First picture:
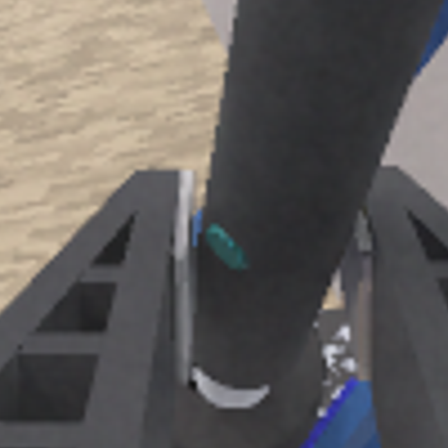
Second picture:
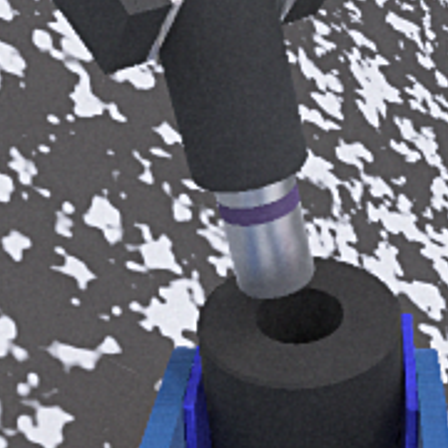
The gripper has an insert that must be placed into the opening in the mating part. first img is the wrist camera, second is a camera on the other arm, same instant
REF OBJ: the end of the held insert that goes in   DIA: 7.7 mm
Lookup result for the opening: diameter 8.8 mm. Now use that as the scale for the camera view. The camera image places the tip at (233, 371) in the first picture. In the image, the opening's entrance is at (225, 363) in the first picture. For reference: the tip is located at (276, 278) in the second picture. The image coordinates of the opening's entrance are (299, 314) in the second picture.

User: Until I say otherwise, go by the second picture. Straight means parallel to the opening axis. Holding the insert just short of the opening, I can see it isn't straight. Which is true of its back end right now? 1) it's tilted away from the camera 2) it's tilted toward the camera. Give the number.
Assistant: 1
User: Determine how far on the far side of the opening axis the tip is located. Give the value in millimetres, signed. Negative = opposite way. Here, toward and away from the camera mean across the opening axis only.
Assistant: 2
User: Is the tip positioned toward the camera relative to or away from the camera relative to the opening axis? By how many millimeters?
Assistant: Away, 2 mm
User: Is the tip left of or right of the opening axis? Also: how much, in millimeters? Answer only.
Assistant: Left, 2 mm
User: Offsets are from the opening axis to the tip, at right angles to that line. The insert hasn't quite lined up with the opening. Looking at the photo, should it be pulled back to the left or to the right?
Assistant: It should be pulled back to the right.
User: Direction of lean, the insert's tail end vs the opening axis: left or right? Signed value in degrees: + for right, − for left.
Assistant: -8
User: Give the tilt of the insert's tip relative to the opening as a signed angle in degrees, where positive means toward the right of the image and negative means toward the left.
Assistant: +8°
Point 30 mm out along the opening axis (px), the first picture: (234, 197)
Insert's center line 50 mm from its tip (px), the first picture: (295, 153)
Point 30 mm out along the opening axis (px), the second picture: (281, 36)
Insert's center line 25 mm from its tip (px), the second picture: (219, 37)
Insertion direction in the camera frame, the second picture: [0.02, 0.82, 0.57]
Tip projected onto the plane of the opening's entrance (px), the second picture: (278, 304)
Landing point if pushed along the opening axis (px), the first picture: (232, 387)
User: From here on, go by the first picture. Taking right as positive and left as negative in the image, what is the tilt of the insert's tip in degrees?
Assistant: -4°
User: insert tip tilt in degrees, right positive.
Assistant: -4
